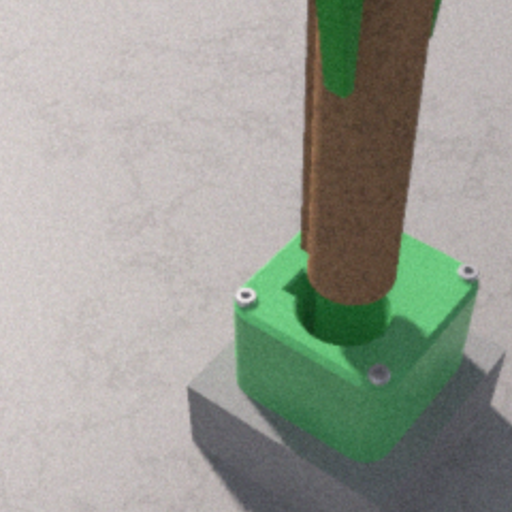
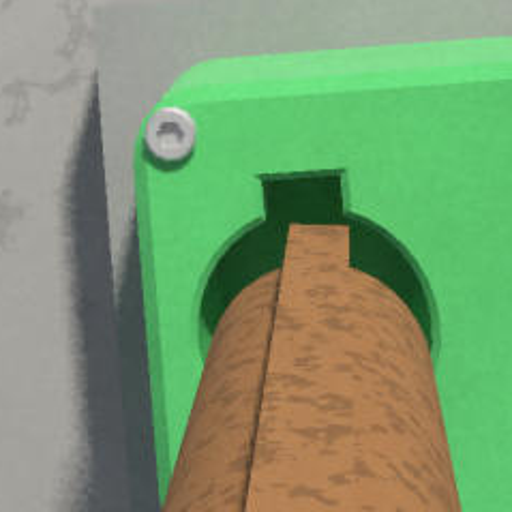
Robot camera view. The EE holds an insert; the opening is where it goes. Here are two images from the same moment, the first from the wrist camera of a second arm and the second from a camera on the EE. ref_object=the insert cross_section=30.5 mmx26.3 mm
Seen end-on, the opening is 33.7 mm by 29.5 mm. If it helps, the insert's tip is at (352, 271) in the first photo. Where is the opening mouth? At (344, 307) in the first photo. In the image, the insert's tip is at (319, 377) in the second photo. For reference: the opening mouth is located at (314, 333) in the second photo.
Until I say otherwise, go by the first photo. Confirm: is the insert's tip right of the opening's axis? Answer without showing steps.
yes
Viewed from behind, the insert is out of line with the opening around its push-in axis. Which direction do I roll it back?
Counterclockwise
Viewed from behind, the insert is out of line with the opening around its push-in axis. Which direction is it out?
Clockwise
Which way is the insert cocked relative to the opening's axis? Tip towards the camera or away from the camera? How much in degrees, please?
1° away
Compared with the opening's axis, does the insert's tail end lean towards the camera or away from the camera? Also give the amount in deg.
1° towards
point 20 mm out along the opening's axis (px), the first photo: (348, 261)
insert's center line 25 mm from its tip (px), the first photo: (357, 209)
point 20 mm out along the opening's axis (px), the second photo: (313, 377)
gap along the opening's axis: 1.62 cm
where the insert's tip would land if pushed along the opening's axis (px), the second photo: (319, 342)
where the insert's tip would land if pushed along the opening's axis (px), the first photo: (348, 307)
